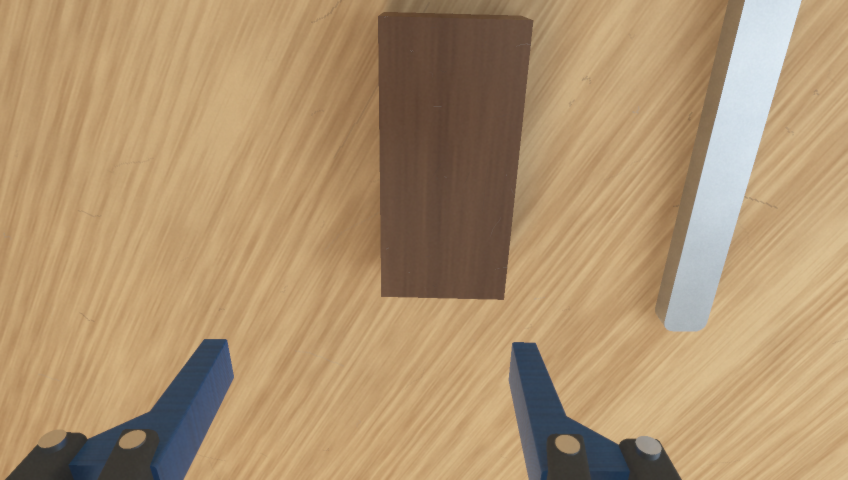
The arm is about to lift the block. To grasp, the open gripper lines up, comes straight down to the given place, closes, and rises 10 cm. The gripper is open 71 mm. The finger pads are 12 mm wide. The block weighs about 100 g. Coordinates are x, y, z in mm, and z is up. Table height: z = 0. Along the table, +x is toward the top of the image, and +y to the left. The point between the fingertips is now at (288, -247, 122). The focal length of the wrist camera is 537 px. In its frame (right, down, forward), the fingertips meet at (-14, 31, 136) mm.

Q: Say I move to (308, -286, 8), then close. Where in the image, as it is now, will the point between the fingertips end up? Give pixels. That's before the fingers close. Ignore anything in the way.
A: (487, 153)

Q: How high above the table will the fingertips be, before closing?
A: 8 mm

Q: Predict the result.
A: A finger hits the block on the way in.

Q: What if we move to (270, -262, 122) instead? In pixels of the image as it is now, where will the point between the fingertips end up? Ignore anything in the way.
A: (429, 414)

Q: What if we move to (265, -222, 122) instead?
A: (285, 426)
